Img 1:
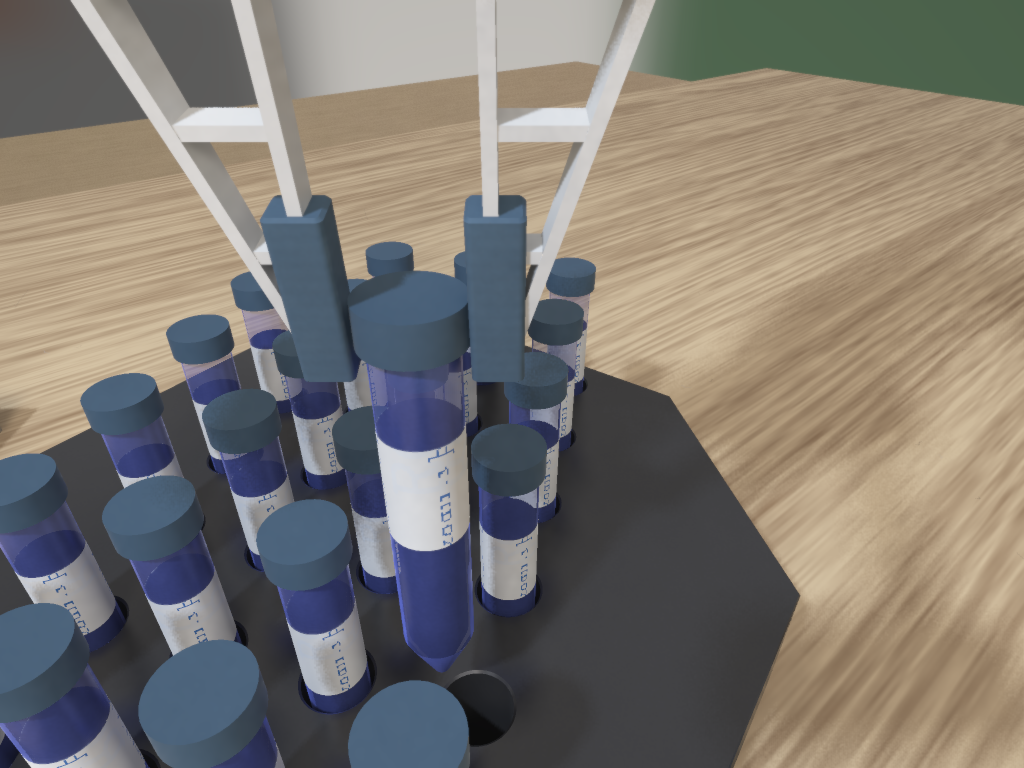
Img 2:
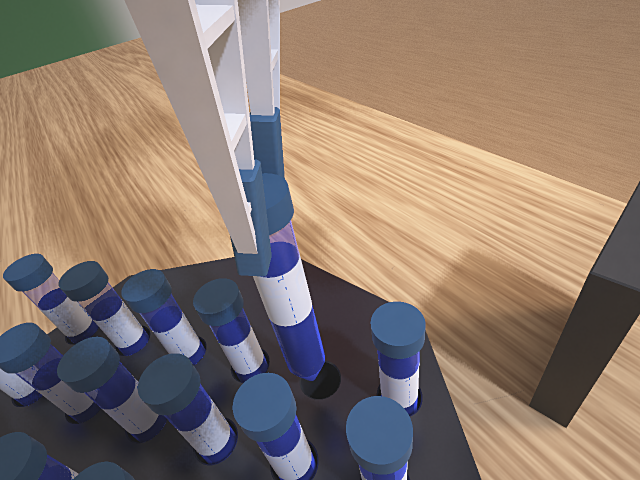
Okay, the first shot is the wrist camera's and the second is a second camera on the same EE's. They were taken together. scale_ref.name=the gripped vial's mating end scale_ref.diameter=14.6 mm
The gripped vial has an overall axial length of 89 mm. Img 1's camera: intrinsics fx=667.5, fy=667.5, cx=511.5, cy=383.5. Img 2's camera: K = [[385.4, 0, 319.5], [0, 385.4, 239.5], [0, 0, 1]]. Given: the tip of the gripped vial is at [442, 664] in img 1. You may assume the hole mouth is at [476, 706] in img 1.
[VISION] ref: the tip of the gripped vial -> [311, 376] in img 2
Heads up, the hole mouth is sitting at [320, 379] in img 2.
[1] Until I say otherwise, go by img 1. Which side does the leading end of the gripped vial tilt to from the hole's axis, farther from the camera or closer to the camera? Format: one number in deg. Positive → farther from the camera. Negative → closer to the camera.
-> 0.0
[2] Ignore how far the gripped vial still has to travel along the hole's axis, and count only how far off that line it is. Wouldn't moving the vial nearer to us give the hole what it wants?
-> Yes
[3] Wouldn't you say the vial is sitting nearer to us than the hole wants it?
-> No
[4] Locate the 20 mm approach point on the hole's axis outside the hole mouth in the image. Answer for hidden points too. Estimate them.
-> [474, 654]
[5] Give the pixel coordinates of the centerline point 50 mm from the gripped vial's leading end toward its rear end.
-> [427, 496]
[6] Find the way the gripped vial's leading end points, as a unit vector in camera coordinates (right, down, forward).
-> [0.00, 0.83, 0.56]
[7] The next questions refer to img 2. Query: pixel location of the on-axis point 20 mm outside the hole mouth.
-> [312, 354]
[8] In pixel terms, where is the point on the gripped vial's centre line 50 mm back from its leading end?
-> [285, 295]
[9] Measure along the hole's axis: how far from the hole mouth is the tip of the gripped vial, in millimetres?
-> 15.0 mm
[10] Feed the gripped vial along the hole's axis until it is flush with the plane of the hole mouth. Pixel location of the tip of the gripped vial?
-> [317, 394]
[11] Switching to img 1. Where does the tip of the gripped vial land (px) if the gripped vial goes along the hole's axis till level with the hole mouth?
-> [445, 703]
